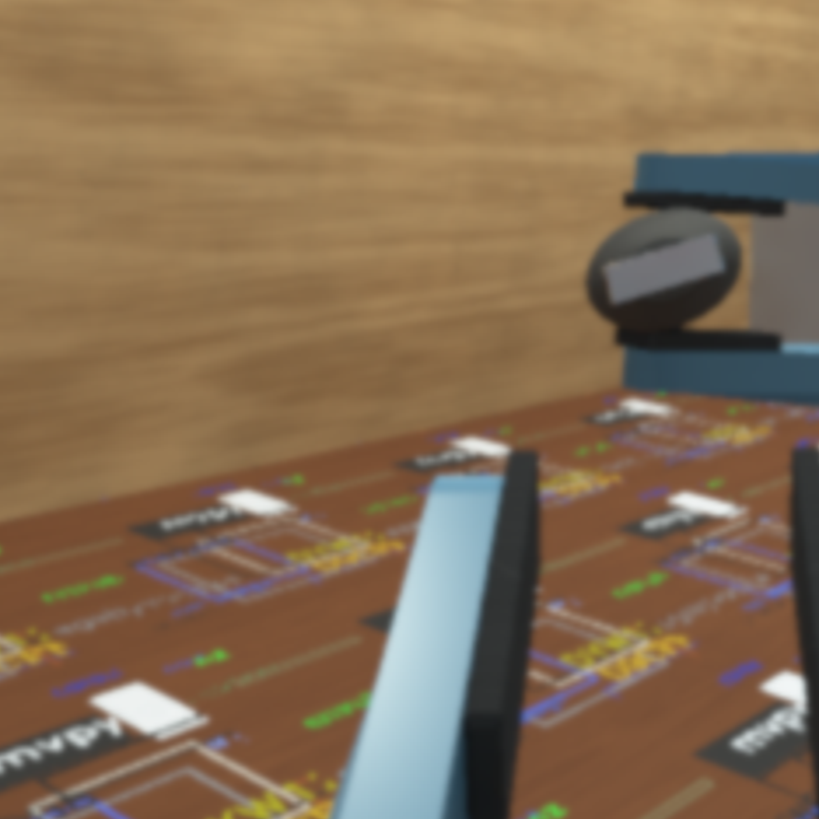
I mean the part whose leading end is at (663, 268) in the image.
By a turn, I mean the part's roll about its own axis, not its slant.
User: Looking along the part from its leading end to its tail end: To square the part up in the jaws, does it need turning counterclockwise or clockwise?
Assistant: clockwise
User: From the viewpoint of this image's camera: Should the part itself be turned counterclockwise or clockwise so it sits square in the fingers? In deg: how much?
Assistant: clockwise, 19 degrees
